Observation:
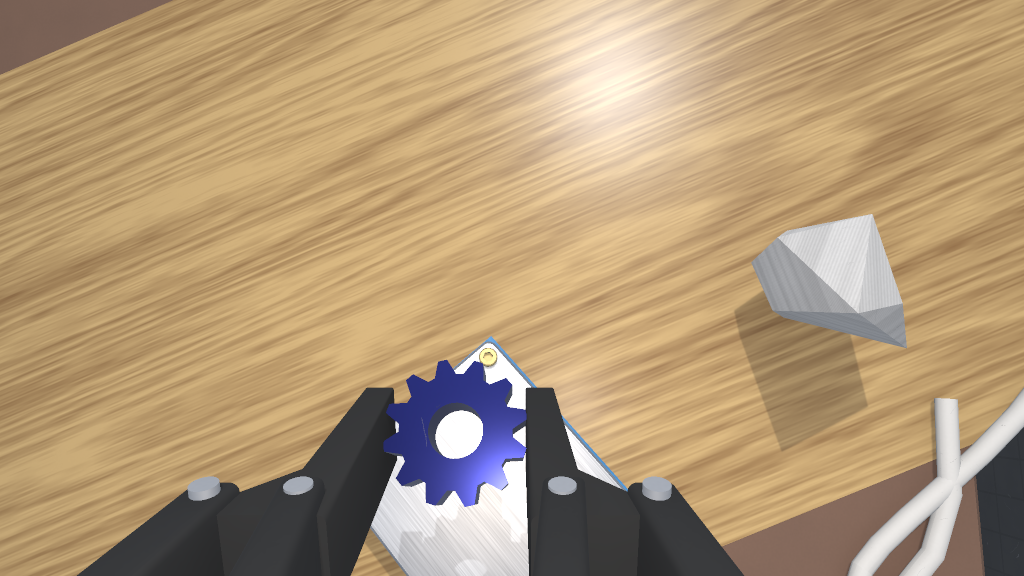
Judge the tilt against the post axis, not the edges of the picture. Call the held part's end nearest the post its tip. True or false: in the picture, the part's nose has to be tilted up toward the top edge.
True

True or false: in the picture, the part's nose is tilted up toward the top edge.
False

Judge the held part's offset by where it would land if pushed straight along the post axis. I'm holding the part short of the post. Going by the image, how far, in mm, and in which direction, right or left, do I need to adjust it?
4.1 mm, right

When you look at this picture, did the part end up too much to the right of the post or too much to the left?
left

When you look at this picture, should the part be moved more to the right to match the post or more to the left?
right

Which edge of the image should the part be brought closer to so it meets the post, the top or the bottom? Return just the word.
top

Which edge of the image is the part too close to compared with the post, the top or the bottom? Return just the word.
bottom

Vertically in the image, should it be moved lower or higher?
Higher
